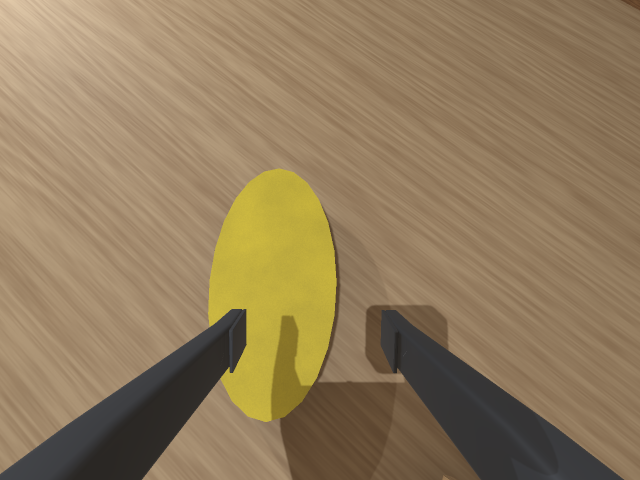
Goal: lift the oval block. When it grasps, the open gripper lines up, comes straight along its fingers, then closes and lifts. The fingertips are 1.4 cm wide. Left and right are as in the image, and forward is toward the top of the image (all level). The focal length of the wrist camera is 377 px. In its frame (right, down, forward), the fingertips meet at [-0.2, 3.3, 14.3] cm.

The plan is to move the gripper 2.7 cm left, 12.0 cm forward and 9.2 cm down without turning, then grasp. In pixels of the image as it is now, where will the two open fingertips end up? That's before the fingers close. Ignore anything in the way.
[241, 170] and [312, 171]

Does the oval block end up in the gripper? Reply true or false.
false

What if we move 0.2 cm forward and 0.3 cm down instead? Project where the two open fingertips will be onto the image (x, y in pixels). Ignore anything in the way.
[248, 323] and [379, 324]

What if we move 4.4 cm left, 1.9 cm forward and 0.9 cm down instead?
[147, 283] and [269, 284]
